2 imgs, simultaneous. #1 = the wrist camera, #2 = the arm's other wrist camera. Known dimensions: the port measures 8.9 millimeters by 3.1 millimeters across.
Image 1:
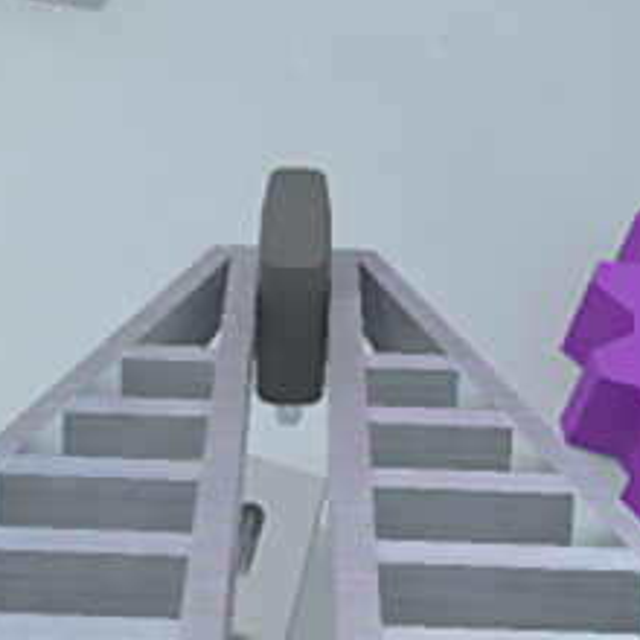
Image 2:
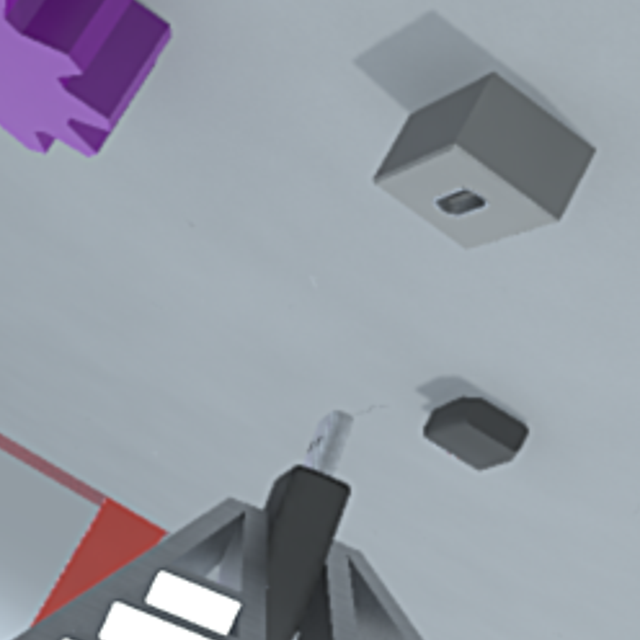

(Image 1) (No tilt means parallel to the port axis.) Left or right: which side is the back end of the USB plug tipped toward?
Left
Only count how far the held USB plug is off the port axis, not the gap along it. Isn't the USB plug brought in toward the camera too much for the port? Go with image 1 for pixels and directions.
No
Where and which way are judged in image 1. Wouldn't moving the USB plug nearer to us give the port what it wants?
Yes
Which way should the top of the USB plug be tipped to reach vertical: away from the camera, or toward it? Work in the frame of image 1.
away
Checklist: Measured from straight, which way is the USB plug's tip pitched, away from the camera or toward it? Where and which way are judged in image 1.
The tip is pitched 2.3° away from the camera.
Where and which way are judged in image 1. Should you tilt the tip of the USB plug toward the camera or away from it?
toward
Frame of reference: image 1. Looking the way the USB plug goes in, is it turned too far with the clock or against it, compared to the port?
Against it
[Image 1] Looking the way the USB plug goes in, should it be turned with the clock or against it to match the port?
With it
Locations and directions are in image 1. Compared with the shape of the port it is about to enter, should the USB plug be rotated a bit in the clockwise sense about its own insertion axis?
Yes
